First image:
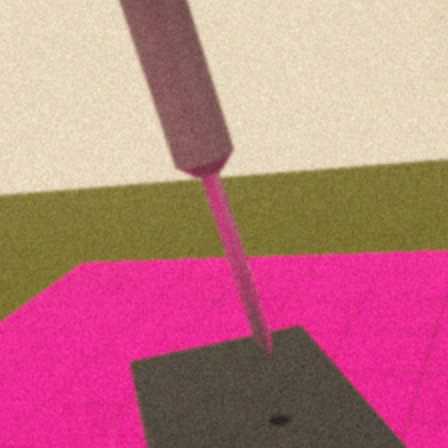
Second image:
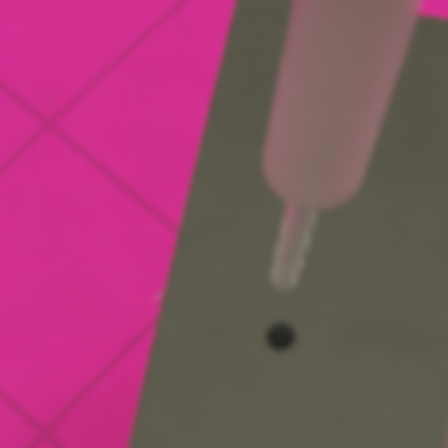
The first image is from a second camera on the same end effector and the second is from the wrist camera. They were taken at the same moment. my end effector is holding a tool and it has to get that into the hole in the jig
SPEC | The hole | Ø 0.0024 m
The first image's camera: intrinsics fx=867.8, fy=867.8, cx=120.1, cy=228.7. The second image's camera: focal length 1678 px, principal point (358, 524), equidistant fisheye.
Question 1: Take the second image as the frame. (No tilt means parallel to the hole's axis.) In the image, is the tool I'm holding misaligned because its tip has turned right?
No

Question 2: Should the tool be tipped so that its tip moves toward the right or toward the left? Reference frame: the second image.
Its tip should move toward the right.

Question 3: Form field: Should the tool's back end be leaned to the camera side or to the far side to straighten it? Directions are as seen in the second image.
The back end should be leaned 3° to the far side.

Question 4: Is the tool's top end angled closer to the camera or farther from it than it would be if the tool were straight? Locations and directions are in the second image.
It's angled closer to the camera.

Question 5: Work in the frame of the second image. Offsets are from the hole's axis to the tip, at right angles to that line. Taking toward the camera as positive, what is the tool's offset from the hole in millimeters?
-0.7 mm
